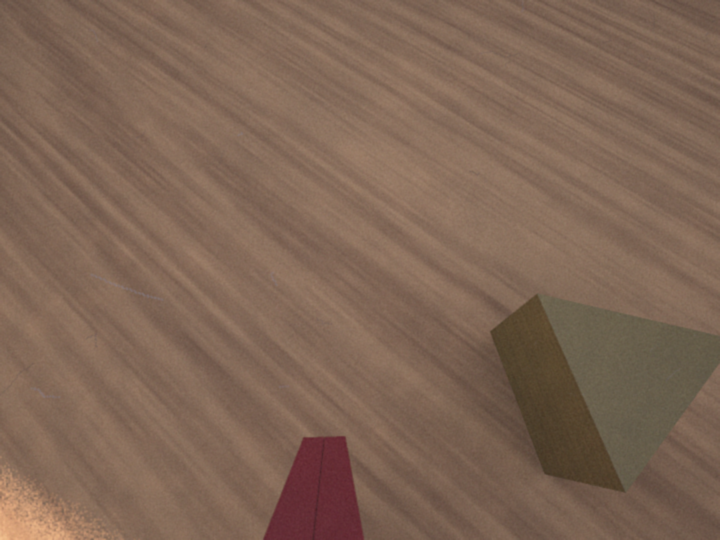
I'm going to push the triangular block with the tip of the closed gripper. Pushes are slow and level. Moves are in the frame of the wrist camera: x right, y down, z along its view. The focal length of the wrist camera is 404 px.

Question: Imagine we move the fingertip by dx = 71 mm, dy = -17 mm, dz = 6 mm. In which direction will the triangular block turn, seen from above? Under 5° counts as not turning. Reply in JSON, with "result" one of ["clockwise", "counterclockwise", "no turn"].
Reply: {"result": "no turn"}

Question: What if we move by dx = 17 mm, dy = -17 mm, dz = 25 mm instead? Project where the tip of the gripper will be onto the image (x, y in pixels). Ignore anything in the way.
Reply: [384, 364]
